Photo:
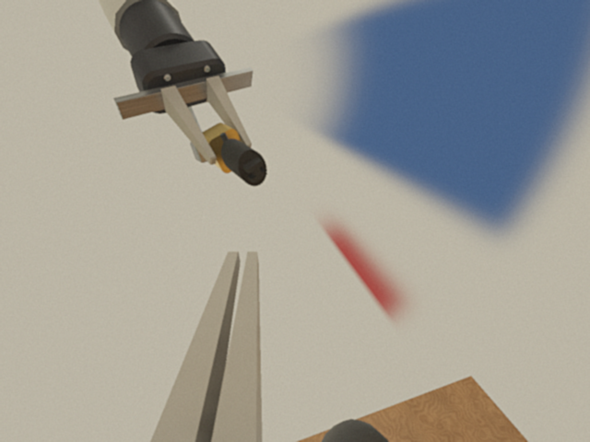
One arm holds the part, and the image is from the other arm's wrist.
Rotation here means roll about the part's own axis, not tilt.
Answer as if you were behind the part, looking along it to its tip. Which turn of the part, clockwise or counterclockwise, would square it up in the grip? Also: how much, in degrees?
12 degrees counterclockwise
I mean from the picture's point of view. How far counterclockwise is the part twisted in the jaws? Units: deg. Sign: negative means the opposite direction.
12
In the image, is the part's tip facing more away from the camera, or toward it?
toward
